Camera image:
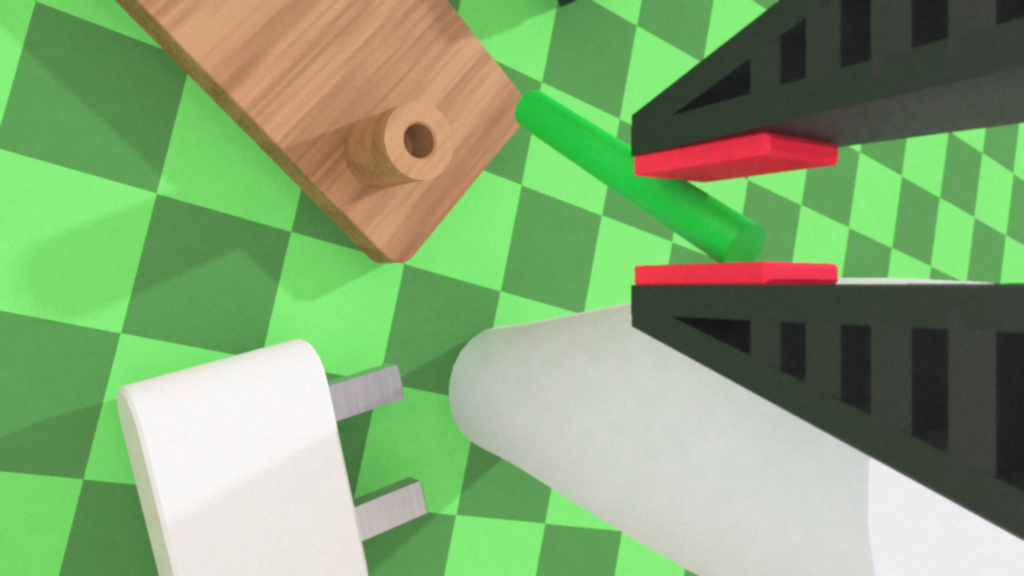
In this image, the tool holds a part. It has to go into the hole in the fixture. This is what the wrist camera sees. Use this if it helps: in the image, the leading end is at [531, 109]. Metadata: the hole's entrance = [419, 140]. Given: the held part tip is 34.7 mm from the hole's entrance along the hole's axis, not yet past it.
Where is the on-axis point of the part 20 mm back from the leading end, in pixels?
[626, 171]
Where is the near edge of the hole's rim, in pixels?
[405, 144]
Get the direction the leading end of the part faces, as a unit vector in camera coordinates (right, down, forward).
[-0.51, -0.49, 0.70]
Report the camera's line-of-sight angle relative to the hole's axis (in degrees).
30
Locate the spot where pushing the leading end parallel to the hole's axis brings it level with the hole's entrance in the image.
[404, 145]
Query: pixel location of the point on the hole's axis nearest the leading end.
[548, 103]
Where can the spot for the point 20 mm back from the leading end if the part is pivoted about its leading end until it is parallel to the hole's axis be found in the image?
[640, 78]
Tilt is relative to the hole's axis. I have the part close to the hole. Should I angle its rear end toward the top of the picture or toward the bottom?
Top
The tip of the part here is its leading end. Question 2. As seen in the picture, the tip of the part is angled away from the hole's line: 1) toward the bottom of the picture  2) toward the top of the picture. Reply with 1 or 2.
2
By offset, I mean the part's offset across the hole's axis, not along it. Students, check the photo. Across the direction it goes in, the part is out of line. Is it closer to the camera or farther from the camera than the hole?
Closer
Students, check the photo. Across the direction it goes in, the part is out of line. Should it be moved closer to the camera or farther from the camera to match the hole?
Farther
